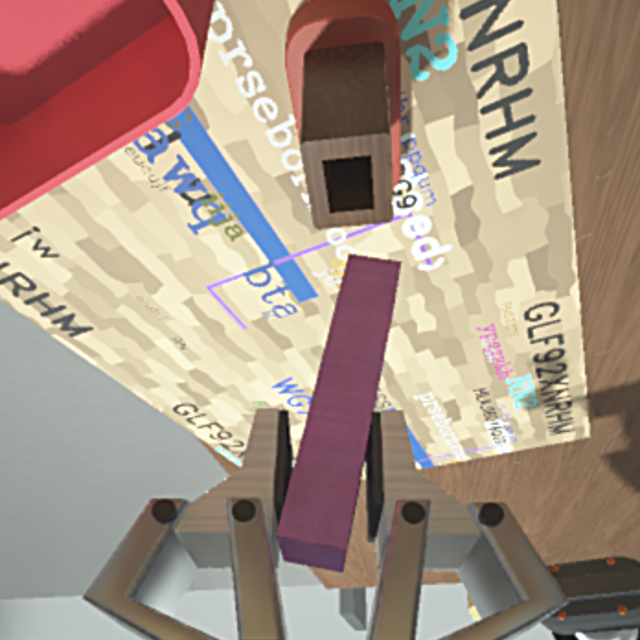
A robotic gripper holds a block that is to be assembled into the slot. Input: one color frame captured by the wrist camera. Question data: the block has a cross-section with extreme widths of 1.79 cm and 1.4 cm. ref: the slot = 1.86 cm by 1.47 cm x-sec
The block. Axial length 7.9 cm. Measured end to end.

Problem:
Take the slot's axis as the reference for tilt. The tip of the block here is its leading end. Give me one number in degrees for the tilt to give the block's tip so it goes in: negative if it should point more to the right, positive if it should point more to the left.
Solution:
+11°

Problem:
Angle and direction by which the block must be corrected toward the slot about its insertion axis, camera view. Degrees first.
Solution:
7° counterclockwise

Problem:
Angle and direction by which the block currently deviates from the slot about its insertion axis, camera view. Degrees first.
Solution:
7° clockwise

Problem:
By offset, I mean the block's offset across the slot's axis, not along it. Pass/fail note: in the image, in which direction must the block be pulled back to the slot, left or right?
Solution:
Left

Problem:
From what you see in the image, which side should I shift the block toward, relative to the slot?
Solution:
The left
